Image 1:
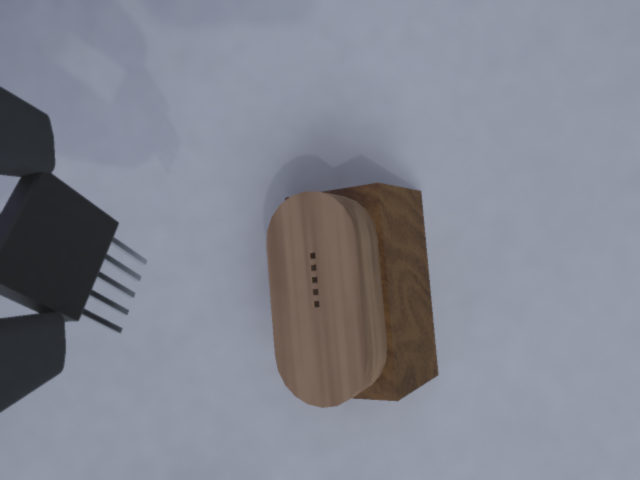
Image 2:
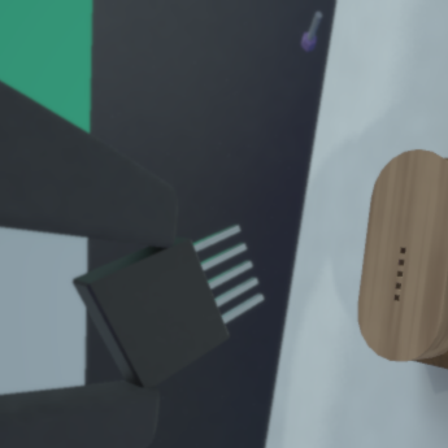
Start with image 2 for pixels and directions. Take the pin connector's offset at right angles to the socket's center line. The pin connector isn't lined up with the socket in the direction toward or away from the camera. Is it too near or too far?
Too near

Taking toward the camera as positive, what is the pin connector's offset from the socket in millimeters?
4 mm

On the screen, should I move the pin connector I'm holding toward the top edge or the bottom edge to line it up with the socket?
top

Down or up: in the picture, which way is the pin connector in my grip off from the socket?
down

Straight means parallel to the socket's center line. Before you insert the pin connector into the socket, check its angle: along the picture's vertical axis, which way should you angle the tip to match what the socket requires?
Down

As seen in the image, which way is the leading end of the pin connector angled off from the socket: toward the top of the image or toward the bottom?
top

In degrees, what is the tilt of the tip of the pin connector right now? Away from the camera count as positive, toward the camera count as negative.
-3.1°
